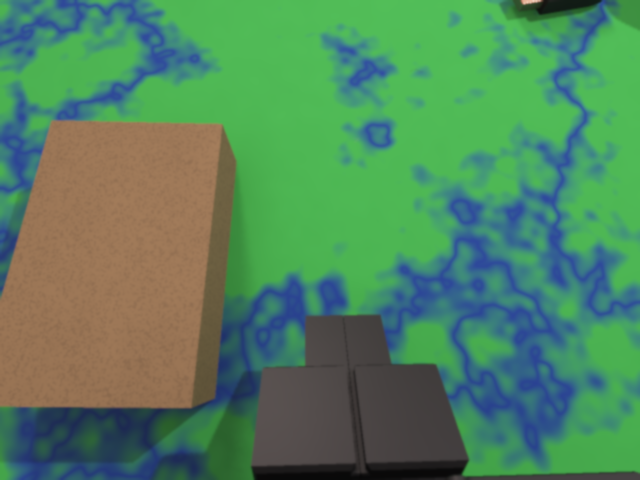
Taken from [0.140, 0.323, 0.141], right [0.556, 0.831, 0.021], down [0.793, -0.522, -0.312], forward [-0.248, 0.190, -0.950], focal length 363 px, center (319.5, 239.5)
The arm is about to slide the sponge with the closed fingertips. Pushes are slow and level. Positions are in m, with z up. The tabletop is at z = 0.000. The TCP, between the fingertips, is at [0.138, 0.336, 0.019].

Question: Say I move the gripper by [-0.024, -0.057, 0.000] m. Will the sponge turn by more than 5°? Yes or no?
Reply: Yes

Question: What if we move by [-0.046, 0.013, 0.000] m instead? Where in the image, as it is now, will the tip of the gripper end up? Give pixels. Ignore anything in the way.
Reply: [300, 202]

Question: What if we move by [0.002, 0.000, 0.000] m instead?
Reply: [344, 334]
